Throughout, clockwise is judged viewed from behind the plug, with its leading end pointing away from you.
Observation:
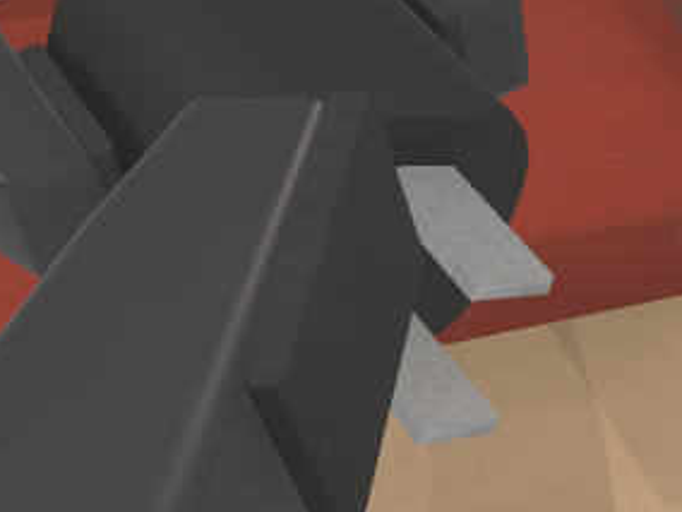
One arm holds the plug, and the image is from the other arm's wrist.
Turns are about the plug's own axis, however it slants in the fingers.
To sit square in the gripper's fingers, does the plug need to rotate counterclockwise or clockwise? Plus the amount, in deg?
clockwise, 26 degrees

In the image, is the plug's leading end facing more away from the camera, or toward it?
toward
